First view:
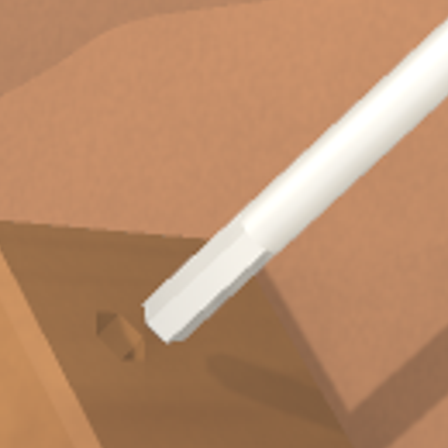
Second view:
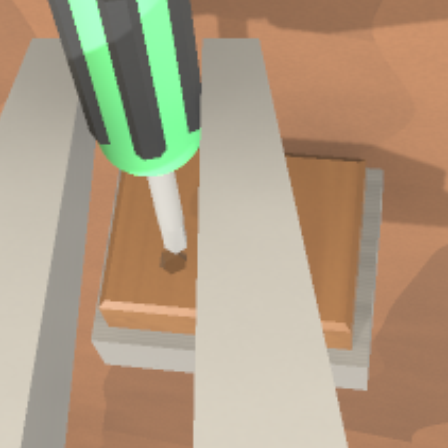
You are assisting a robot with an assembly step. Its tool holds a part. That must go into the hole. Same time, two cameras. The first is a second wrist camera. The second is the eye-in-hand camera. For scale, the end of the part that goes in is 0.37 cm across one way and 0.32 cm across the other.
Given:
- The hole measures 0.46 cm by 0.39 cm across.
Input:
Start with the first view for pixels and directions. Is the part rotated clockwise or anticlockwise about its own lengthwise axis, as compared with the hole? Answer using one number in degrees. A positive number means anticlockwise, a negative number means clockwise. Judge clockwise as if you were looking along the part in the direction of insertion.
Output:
7
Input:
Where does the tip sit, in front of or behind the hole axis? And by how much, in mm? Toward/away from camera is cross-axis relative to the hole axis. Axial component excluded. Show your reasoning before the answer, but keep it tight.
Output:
The first view: tip at (161, 323), hole at (120, 336)
The second view: tip at (175, 242), hole at (173, 260)
Let g be the gap along the axis, d the offset away from the first view's camera, and s the offset to the right in the first view
s ≈ 1.4 mm
In the first view it looks 2.4 mm out along the axis: 0.86 g + 0.5 d = 2.4
In the second view it looks 2.3 mm out along the axis: 0.35 g + 0.94 d + 0.04 s = 2.3
Solving: g = 1.8 mm, d = 1.7 mm
Answer: 1.7 mm behind
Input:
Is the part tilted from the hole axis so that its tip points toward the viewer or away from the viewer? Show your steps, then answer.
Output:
Tip at (161, 323)
20 mm back along its center line: (365, 133)
If it were straight, that would be at (359, 122)
The difference has a component of 3.4 px toward the viewer
At about 6.15 px/mm, that's 3.4 / 6.15 = 0.6 mm
Its rear end leans asin(0.6 / 20) = 2° that way, so its tip points away from the viewer
Answer: away
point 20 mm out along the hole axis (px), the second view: (155, 213)
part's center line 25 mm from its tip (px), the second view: (162, 181)
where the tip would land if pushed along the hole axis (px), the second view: (177, 246)
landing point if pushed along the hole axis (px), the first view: (144, 340)
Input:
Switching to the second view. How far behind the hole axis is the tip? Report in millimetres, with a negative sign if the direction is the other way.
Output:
1.8
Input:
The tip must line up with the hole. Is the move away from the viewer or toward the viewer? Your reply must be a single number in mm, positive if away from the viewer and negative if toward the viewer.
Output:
-1.8
